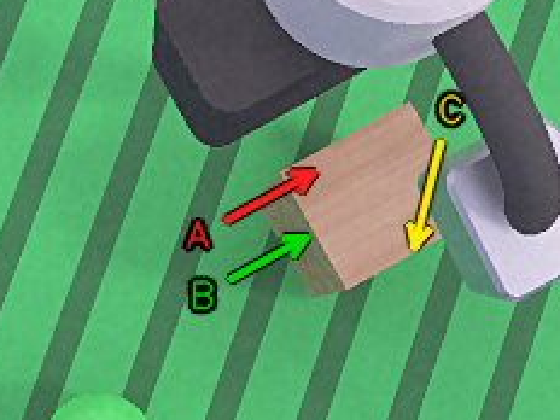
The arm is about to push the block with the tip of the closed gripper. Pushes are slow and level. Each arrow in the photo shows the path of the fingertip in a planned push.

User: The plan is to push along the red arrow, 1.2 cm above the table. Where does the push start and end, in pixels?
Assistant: From [227, 219] to [313, 173]

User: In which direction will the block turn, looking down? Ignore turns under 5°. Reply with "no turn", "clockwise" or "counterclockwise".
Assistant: clockwise
